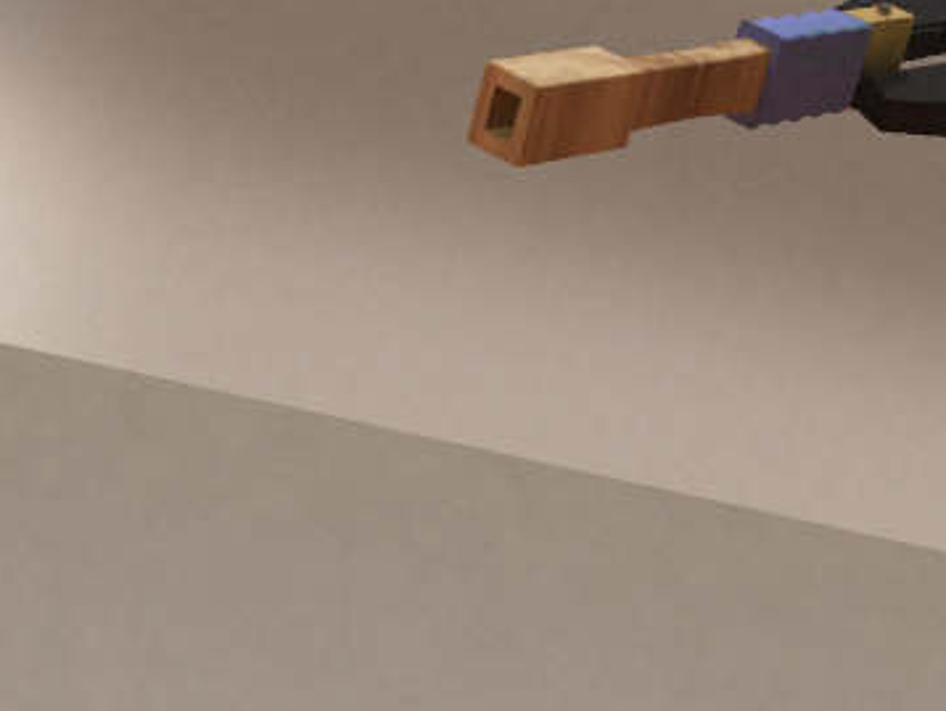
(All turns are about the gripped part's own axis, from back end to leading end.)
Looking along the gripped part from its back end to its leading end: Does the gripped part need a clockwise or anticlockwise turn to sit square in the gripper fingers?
anticlockwise
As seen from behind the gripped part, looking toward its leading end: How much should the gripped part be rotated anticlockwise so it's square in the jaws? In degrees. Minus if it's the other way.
18
